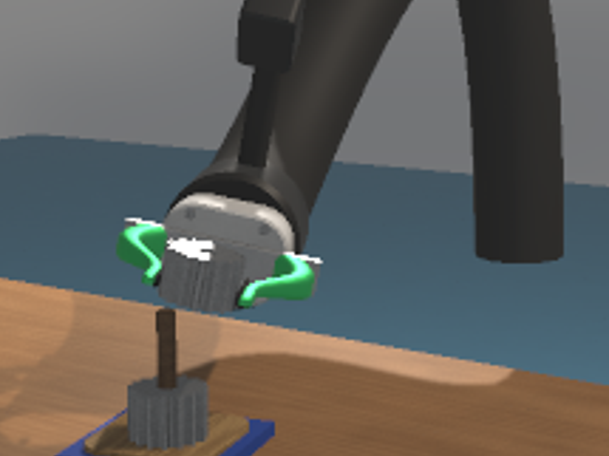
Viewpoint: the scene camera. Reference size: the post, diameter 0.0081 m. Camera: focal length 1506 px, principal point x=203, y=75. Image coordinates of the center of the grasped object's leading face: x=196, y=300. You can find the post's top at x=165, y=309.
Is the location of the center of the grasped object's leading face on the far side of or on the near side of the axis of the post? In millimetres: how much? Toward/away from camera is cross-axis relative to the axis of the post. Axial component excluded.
Hard to tell from this view: somewhere between 13.0 mm to the near side and 7.0 mm to the far side. I'd look again from closer, or from another side.
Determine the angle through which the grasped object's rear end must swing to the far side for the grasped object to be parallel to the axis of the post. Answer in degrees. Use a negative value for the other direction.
2
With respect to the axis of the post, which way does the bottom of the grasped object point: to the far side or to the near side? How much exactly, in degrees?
2 deg to the far side
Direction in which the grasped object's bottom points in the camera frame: [-0.19, 0.98, 0.11]
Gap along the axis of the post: 4.0 mm
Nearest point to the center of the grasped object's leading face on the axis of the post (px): x=165, y=300
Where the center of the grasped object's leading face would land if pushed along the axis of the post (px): x=196, y=310
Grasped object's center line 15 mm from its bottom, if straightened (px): x=196, y=264
